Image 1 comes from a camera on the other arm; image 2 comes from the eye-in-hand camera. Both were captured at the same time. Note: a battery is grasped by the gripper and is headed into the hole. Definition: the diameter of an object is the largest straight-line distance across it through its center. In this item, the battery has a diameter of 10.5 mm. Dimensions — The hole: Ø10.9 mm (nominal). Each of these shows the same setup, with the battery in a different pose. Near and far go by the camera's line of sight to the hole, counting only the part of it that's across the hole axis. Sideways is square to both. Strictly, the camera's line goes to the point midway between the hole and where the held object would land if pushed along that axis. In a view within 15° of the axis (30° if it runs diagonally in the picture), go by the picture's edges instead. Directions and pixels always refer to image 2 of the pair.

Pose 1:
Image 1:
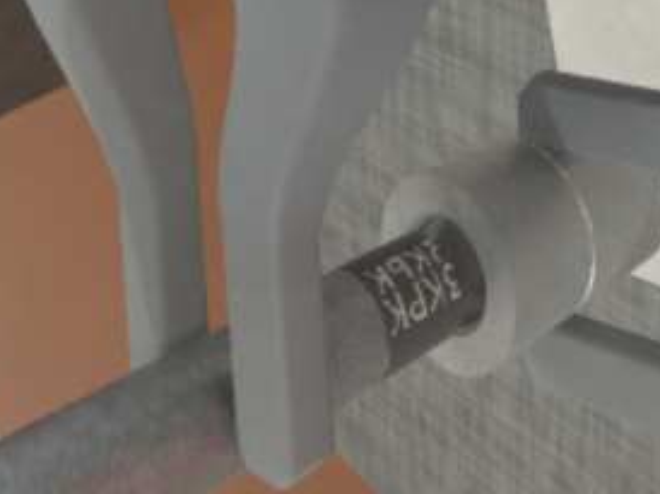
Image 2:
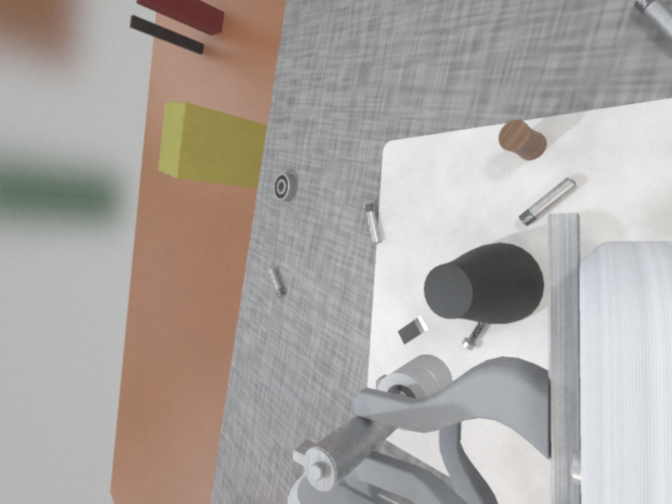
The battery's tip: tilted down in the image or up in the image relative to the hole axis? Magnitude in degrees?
0°
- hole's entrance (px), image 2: [401, 401]

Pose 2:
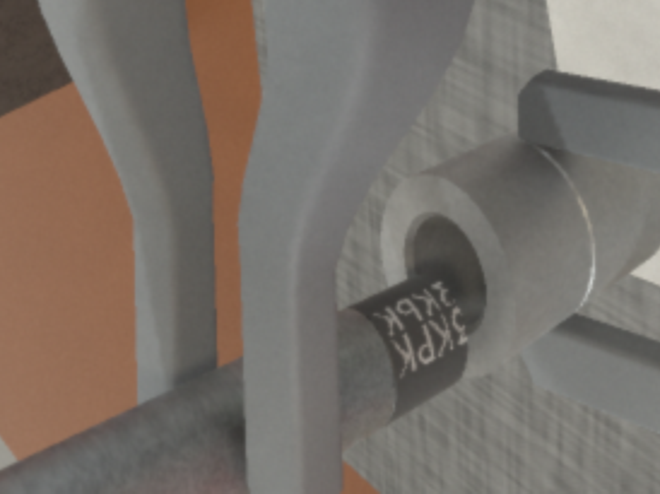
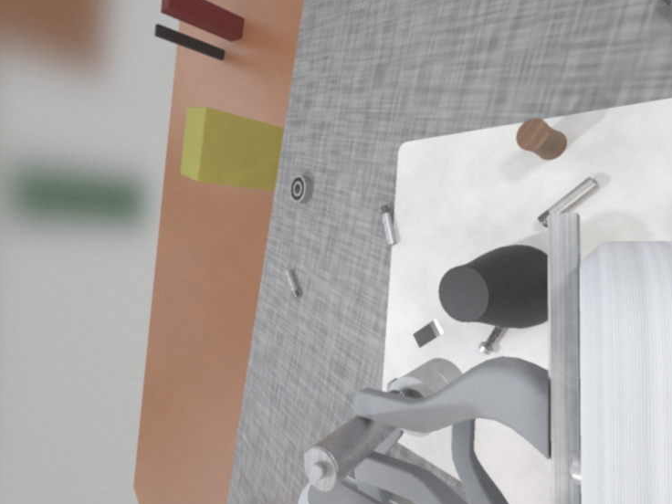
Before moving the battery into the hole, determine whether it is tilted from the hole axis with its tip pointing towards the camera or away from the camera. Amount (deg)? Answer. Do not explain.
away, 3°
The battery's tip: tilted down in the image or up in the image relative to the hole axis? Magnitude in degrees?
up, 2°
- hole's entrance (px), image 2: [412, 406]

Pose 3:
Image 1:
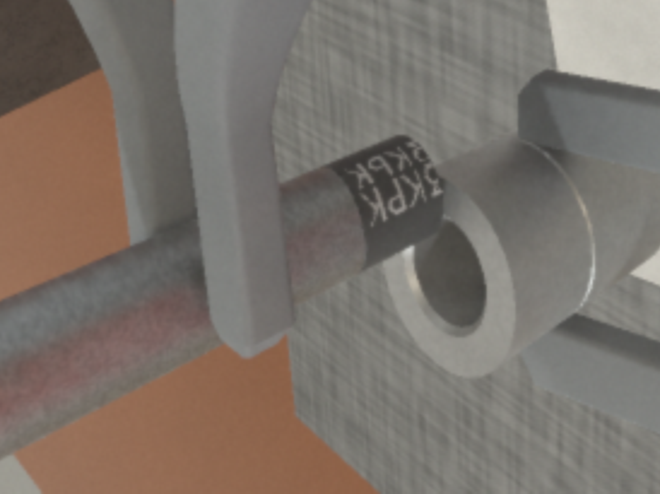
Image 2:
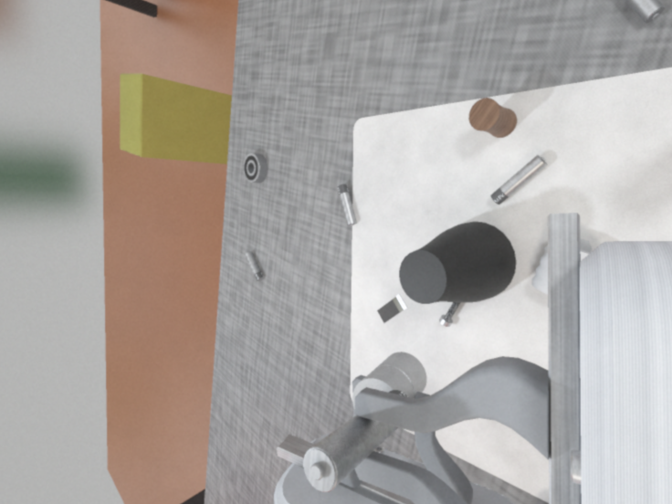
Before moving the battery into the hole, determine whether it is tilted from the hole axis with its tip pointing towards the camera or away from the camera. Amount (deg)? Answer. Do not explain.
away, 3°
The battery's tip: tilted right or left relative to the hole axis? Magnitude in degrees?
right, 7°
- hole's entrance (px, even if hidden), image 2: [376, 405]
